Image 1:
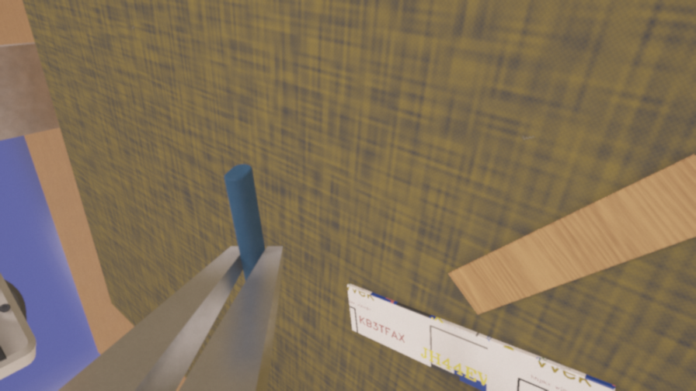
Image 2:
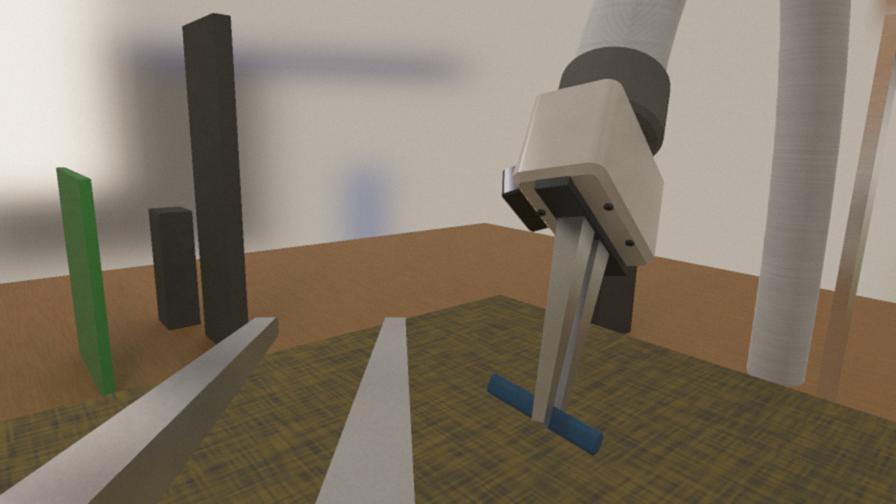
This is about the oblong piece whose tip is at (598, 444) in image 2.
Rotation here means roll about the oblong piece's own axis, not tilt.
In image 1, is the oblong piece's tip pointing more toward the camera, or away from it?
Away
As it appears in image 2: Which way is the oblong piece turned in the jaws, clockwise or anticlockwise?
Anticlockwise
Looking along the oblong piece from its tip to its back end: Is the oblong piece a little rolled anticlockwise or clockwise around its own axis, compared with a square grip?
Anticlockwise
